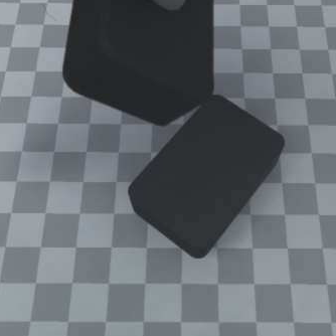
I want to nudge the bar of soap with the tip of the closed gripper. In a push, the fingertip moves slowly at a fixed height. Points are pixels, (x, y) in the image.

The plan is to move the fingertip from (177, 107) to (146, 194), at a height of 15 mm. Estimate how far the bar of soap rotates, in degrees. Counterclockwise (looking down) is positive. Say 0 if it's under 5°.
14
